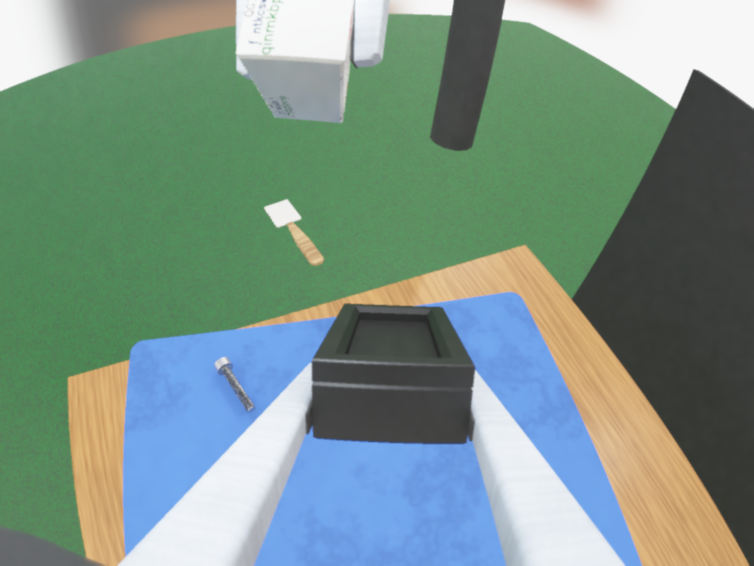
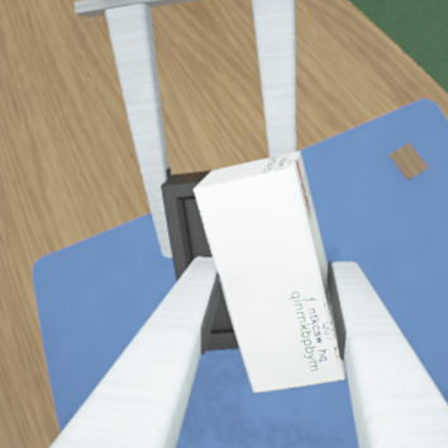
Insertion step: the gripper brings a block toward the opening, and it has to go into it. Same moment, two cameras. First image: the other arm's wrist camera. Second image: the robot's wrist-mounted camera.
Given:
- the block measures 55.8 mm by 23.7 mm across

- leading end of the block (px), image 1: (300,96)
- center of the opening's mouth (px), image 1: (393,326)
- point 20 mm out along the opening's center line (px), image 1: (395,267)
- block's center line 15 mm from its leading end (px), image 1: (307,48)
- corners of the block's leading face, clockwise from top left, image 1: (239,58), (340,64), (340,123), (275,117)
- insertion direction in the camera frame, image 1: [-0.03, 0.99, 0.15]
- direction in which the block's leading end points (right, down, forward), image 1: [-0.11, 0.99, 0.13]
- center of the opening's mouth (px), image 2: (225,269)
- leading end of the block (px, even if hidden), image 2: (281,259)
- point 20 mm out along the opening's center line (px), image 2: (218,287)
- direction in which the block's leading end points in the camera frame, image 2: [0.15, -0.17, 0.97]
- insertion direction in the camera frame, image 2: [0.08, -0.14, 0.99]
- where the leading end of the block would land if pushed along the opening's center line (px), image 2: (286,199)
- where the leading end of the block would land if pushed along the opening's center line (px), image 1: (295,345)

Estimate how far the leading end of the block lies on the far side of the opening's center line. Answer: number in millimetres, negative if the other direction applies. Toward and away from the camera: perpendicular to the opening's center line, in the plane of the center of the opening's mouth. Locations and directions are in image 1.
-23.4

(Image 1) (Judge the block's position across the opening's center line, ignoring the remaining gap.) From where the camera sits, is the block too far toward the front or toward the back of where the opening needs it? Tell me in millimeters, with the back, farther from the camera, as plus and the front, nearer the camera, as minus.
-23.4 mm

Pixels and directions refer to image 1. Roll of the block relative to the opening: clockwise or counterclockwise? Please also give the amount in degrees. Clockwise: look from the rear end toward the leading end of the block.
7° counterclockwise

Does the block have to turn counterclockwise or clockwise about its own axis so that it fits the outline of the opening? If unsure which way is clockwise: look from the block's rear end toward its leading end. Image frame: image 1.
clockwise

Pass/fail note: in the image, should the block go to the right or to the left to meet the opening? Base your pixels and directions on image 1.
To the right

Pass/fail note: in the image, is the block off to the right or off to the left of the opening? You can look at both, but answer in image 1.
Off to the left

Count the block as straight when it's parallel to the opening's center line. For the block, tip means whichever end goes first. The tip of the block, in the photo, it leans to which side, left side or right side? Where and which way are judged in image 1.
left

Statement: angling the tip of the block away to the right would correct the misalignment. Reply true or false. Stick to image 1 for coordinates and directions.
true

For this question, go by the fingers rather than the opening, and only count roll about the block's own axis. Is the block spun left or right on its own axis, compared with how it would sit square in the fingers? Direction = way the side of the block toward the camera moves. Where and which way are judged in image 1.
right
